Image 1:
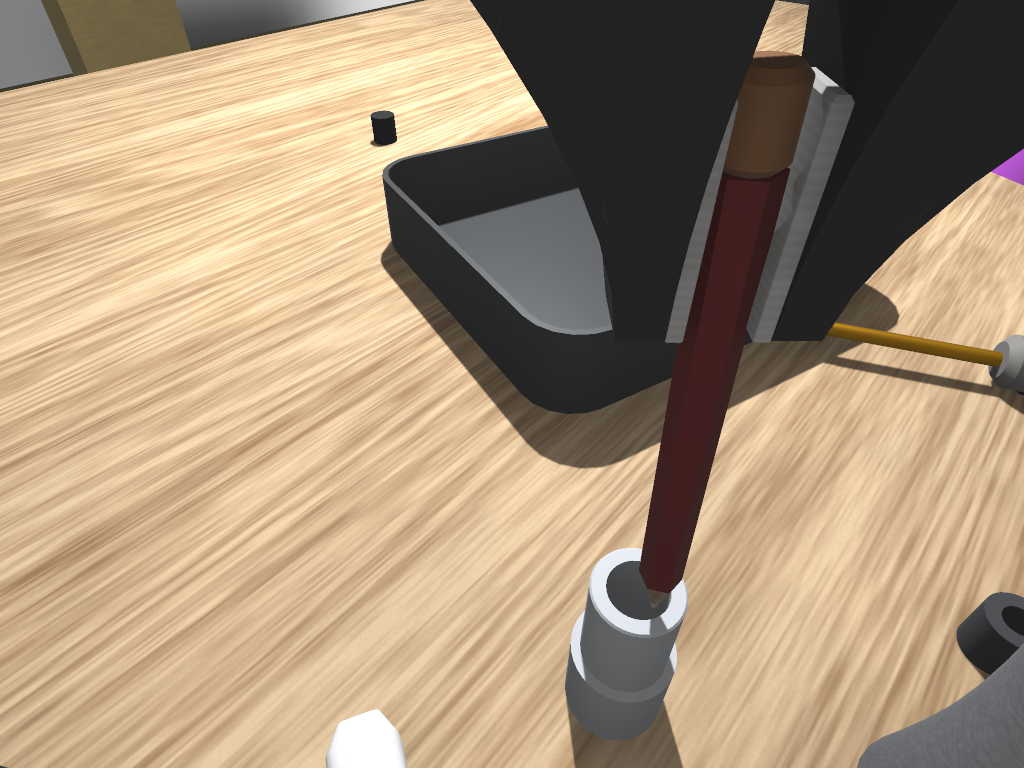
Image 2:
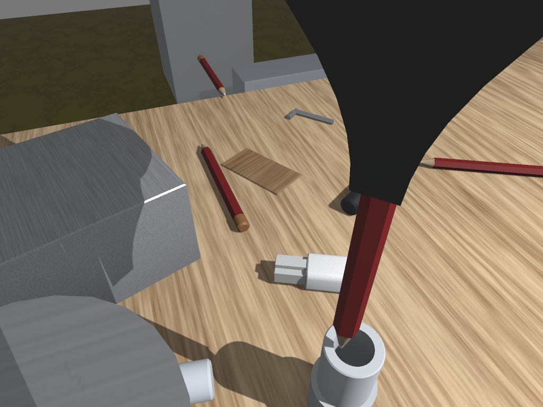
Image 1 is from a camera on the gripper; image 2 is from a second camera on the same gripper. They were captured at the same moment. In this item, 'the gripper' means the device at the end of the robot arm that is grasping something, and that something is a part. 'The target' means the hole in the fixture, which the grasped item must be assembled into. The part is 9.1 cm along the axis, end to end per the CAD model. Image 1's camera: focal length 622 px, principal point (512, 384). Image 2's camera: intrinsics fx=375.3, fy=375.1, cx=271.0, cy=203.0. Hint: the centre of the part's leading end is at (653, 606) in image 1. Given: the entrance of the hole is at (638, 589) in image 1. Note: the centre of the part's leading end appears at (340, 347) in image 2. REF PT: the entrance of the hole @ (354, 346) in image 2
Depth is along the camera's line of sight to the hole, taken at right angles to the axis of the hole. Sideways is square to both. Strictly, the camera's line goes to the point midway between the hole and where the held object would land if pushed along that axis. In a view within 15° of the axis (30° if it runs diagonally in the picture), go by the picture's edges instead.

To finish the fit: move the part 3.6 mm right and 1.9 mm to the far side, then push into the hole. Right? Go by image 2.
Not yet. Tilt the part's top 3° to the near side, pivoting on its bottom. Then make that move, and push it straight in.
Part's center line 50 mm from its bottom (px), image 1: (695, 411)
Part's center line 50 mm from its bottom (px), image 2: (372, 222)
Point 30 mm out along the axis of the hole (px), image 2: (372, 286)
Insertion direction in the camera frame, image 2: [0.00, 0.74, 0.67]
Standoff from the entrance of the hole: 0.2 mm
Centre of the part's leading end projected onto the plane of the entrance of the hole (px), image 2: (340, 347)
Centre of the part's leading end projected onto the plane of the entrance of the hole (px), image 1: (653, 606)
